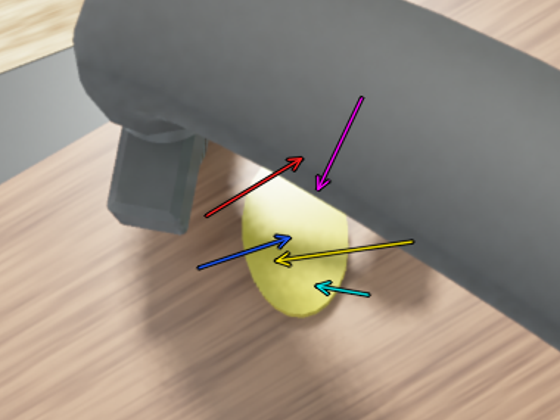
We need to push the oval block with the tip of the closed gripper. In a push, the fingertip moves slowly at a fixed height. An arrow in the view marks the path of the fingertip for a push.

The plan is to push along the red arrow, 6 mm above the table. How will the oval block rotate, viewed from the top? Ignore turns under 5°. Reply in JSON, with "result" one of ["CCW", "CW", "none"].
{"result": "CW"}
